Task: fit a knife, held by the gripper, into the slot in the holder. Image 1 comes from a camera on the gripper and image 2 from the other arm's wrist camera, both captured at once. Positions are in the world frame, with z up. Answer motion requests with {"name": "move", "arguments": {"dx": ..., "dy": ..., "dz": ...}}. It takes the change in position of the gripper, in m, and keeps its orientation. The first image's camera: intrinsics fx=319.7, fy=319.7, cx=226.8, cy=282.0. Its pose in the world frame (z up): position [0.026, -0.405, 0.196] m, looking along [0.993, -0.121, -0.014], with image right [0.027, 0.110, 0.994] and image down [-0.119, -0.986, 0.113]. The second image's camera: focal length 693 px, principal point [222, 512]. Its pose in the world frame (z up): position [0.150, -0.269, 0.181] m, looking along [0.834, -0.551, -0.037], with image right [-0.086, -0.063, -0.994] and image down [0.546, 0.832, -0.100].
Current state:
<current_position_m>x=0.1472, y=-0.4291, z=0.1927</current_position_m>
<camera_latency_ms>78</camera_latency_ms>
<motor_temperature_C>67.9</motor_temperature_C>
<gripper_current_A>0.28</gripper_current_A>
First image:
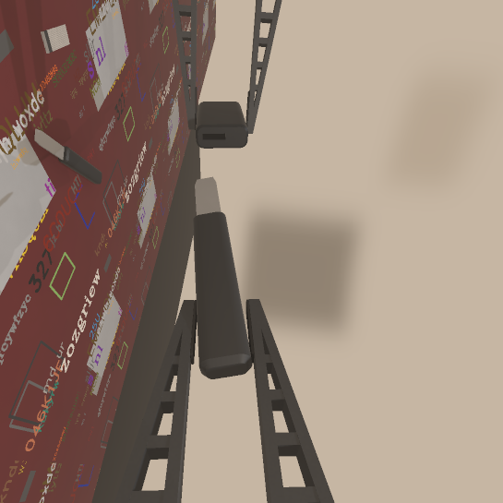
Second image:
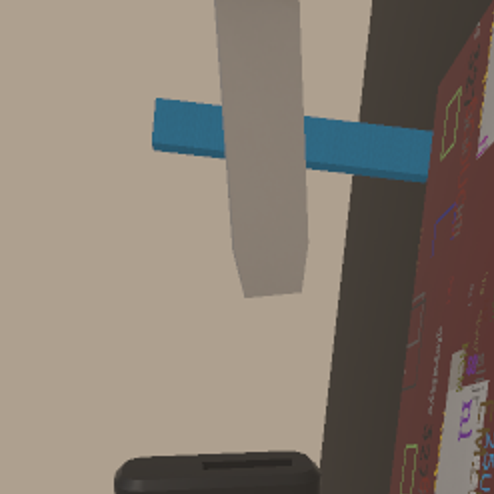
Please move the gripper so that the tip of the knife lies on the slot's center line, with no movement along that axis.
{"name": "move", "arguments": {"dx": -0.0093, "dy": 0.0149, "dz": 0.0050}}

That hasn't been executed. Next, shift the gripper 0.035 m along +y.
{"name": "move", "arguments": {"dx": 0.0000, "dy": 0.0350, "dz": 0.0000}}
